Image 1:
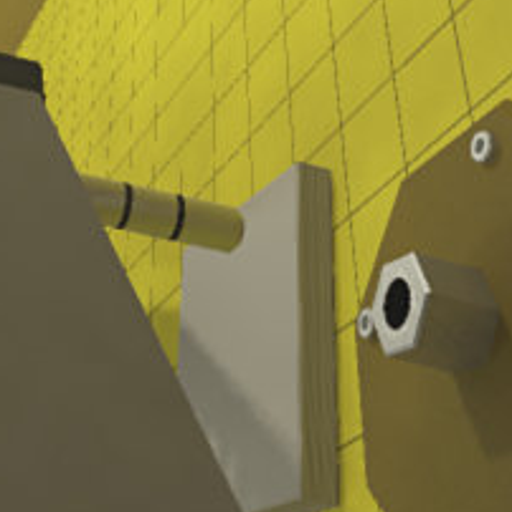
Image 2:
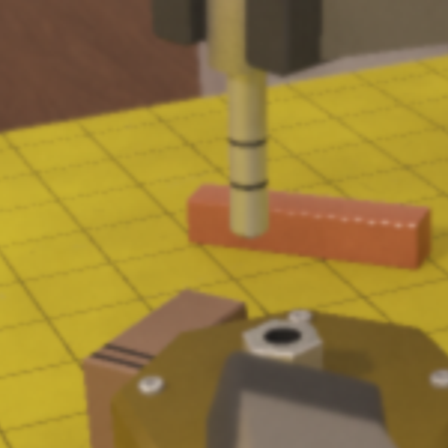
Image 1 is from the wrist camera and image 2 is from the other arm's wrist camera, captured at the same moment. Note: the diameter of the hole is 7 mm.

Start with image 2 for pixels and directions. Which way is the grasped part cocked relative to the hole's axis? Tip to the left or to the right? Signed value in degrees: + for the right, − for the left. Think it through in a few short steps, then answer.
Tip at (249, 232)
20 mm back along its center line: (247, 120)
If it were straight, that would be at (244, 120)
The difference has a component of 3.8 px to the right
At about 6.13 px/mm, that's 3.8 / 6.13 = 0.6 mm
Its rear end leans asin(0.6 / 20) = 2° that way, so its tip points to the left
Final answer: -2
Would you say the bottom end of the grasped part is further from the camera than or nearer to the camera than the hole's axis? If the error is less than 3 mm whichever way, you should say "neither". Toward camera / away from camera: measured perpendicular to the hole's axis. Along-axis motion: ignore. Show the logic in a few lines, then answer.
Image 2: tip at (249, 232), hole at (282, 336)
Image 1: tip at (237, 231), hole at (397, 303)
Let g be the gap along the axis, d the offset away from image 2's camera, and s the offset to the right in image 2
s ≈ -4.8 mm
In image 2 it looks 17.6 mm out along the axis: 0.89 g + 0.45 d = 17.6
In image 1 it looks 21.6 mm out along the axis: 0.87 g - 0.49 d - 0.07 s = 21.6
Solving: g = 22.0 mm, d = -4.4 mm
Final answer: Nearer
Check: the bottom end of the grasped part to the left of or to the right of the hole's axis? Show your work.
Tip at (249, 232), hole at (282, 336)
Gap along the axis ≈ 22.0 mm
Pushed straight in, it lands at (255, 349)
Its miss has a component of 27.7 px to the left
Scale that way ≈ 5.73 px/mm
Offset = 27.7 / 5.73 = 4.8 mm
Final answer: Left
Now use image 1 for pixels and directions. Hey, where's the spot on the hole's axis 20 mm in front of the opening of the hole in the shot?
(260, 269)
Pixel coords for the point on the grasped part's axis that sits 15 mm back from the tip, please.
(135, 208)
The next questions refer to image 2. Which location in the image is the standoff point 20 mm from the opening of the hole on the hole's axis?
(278, 231)
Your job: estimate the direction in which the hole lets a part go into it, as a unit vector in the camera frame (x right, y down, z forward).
[0.05, 0.91, 0.42]
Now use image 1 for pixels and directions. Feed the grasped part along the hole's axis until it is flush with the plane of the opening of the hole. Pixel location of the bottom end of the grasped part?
(383, 268)
